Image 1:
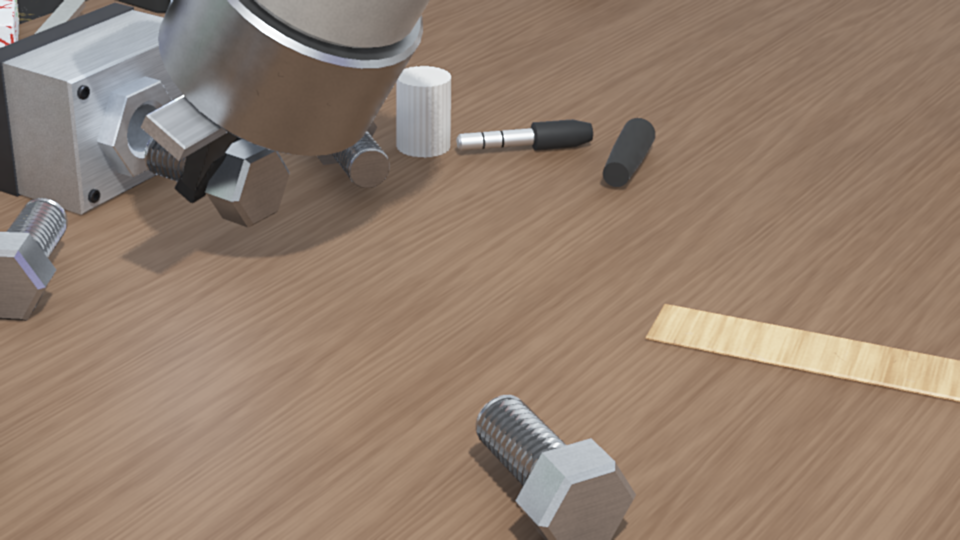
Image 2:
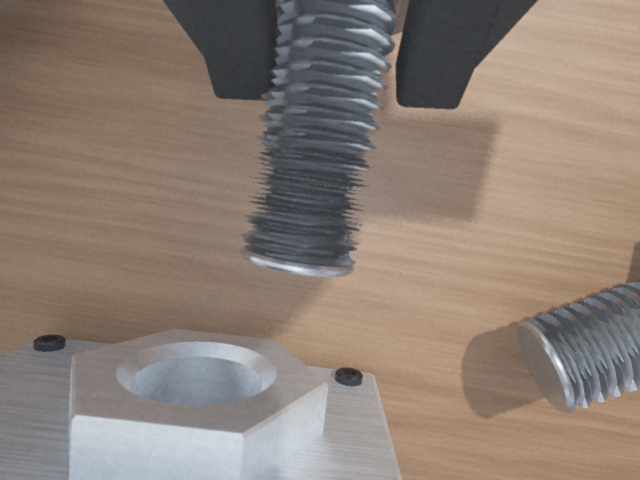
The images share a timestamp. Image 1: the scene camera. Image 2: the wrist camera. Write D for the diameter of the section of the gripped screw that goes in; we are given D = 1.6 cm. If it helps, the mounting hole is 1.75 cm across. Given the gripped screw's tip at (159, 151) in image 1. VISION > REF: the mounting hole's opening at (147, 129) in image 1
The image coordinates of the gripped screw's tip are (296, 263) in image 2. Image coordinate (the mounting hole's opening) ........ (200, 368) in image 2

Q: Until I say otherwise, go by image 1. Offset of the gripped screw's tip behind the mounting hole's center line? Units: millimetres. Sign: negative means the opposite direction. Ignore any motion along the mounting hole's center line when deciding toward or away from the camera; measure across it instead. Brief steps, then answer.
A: Image 1: leading end at (159, 151), mounting hole at (147, 129)
Image 2: leading end at (296, 263), mounting hole at (200, 368)
Let g be the gap along the axis, d the offset away from image 1's camera, and s the offset downward in image 1
s ≈ 6.3 mm
In image 1 it looks 6.0 mm out along the axis: 0.77 g + 0.63 d = 6.0
In image 2 it looks 11.4 mm across the axis (right is positive): -0.71 d + 0.71 s = 11.4
Solving: g = 15.8 mm, d = -9.8 mm
=> -9.8
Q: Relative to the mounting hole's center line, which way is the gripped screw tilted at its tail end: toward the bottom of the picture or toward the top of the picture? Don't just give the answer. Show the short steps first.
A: Leading end at (159, 151)
30 mm back along its center line: (224, 173)
If it were straight, that would be at (227, 172)
The difference has a component of 2.4 px toward the bottom of the picture
At about 2.97 px/mm, that's 2.4 / 2.97 = 0.8 mm
Its tail end leans asin(0.8 / 30) = 2° that way, so its leading end points toward the top of the picture
=> Down
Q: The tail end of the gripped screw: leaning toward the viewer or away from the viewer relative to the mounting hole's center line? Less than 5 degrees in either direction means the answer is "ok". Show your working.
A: Leading end at (159, 151)
30 mm back along its center line: (224, 173)
If it were straight, that would be at (227, 172)
The difference has a component of 2.6 px toward the viewer
At about 1.79 px/mm, that's 2.6 / 1.79 = 1.5 mm
Its tail end leans asin(1.5 / 30) = 3° that way, so its leading end points away from the viewer
=> ok
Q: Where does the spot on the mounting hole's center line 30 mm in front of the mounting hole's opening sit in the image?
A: (213, 148)
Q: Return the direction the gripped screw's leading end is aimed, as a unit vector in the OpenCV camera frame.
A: [-0.82, -0.28, 0.50]
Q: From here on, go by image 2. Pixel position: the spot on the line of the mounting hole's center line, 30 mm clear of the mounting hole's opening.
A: (219, 147)
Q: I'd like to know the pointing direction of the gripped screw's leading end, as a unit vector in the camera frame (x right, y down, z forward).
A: [-0.16, 0.98, 0.10]
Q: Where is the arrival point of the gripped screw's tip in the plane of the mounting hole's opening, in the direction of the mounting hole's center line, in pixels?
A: (284, 376)
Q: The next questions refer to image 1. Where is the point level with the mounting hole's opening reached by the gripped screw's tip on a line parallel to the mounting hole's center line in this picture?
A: (124, 141)
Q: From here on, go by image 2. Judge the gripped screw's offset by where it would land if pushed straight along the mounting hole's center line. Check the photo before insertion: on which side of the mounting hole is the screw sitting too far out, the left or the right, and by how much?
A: The right, 11.6 mm
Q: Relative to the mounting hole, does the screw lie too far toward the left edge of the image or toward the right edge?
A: It lies too far toward the right edge.
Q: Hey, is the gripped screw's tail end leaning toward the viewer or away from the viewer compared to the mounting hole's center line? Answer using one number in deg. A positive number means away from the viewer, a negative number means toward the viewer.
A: -1
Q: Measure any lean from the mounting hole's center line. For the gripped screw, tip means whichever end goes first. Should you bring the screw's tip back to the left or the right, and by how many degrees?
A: The right, 3°
